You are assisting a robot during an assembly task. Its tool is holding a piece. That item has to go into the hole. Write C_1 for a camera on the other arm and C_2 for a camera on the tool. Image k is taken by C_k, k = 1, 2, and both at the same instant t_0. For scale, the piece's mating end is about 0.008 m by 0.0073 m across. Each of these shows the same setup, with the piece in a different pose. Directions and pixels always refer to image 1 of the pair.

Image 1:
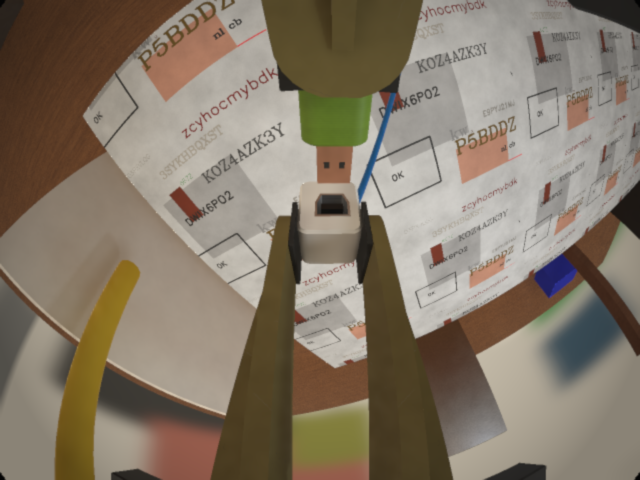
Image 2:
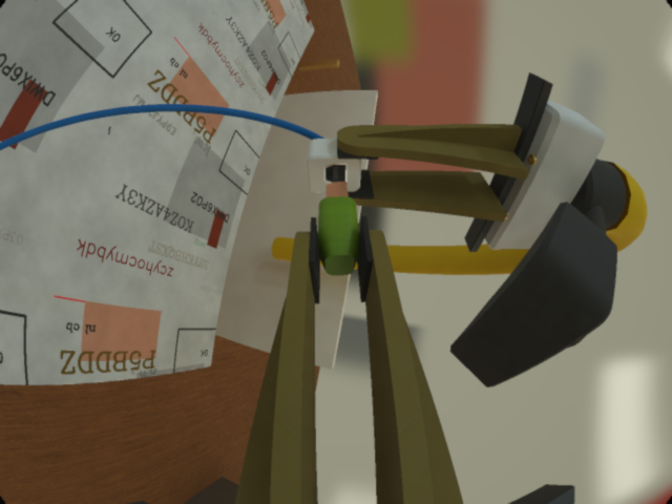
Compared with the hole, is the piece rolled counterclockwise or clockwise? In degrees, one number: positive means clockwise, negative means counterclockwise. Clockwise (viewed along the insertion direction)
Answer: 0.0
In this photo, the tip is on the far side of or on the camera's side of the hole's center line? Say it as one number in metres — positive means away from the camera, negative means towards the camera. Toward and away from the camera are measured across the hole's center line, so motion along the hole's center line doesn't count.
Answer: 0.0000
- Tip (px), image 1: (333, 174)
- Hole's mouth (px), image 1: (332, 204)
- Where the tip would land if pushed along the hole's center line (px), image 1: (332, 204)

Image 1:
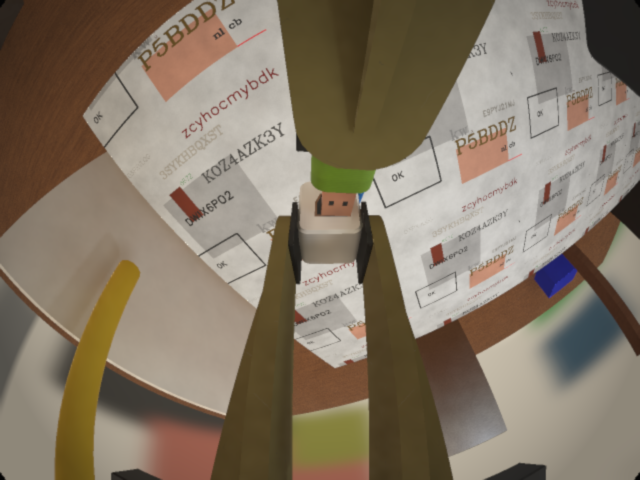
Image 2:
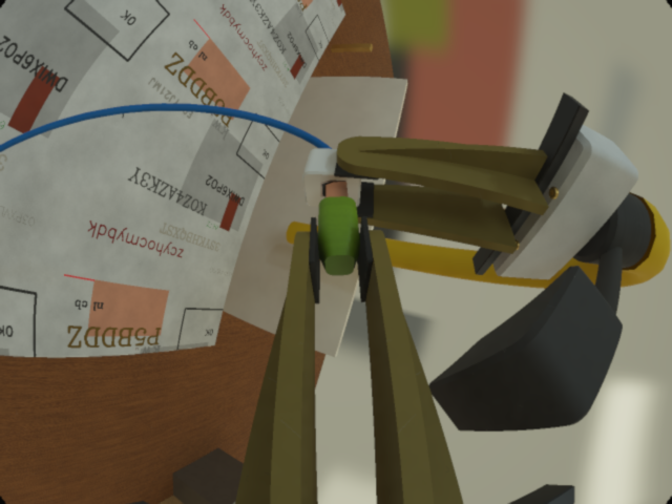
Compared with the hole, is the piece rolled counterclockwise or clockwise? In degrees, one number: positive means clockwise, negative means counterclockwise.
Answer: 0.0
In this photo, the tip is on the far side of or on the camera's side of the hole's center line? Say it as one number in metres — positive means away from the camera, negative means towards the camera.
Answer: -0.0013
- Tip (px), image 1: (335, 205)
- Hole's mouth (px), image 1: (332, 204)
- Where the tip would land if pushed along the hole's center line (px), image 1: (335, 207)

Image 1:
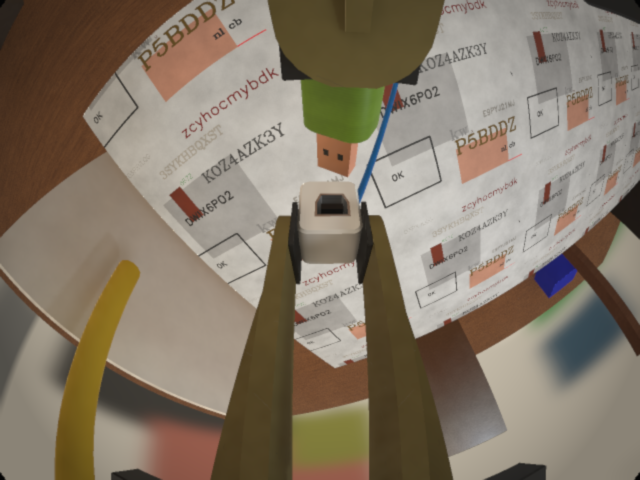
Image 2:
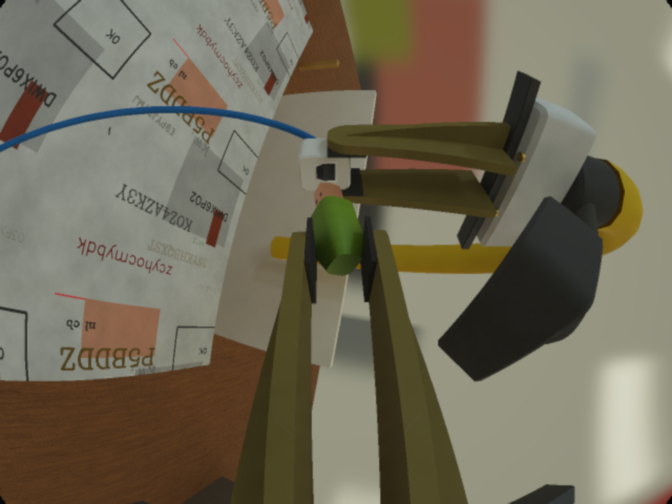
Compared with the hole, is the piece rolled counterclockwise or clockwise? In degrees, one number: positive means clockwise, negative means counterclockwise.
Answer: 28.3
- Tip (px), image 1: (339, 163)
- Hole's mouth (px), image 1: (332, 204)
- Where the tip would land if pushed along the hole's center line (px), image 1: (337, 204)
